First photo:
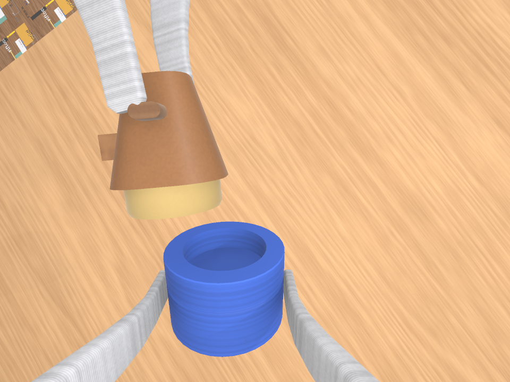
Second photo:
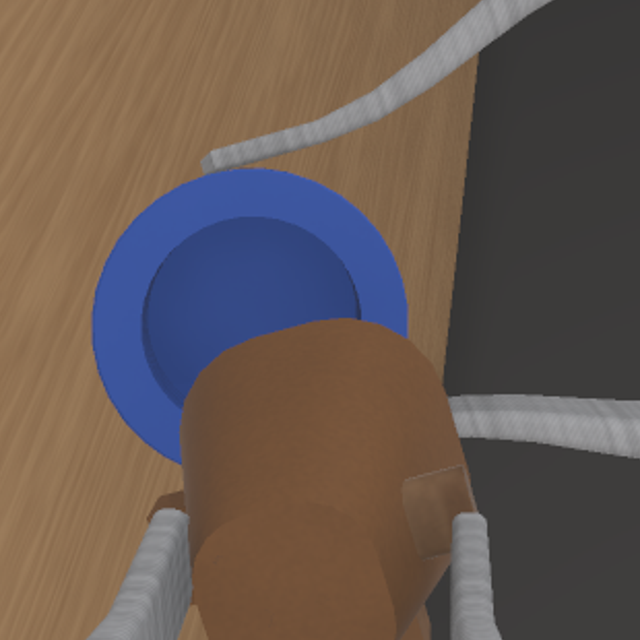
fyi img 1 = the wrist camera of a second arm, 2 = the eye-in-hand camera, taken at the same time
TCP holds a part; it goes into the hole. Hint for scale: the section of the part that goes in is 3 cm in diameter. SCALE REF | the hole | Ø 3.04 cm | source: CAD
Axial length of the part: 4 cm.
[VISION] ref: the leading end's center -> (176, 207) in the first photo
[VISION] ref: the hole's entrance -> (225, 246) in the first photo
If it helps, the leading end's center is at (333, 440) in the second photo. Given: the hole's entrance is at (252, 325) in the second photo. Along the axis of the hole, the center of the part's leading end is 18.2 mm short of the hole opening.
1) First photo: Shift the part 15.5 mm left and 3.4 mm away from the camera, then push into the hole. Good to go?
No. That move goes the wrong way. Swing the part's tail end 2.8° right and 11.0° towards the camera, pivoting on its leading end. Shift the part 15.5 mm right and 3.4 mm away from the camera. Then guide it straight in.

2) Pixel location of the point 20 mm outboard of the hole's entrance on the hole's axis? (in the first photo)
(222, 195)

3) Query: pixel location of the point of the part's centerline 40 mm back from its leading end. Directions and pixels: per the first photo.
(159, 80)

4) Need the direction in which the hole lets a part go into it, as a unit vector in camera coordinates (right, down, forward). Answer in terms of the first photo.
[0.00, 0.94, 0.33]

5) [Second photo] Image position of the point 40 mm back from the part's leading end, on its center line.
(295, 602)

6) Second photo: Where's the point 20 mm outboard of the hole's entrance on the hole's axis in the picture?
(251, 347)

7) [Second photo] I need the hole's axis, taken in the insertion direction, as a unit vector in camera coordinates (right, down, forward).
[-0.15, -0.04, 0.99]

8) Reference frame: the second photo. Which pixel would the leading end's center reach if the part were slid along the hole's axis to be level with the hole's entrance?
(326, 409)

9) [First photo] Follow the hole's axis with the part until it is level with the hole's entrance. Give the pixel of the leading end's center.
(181, 256)
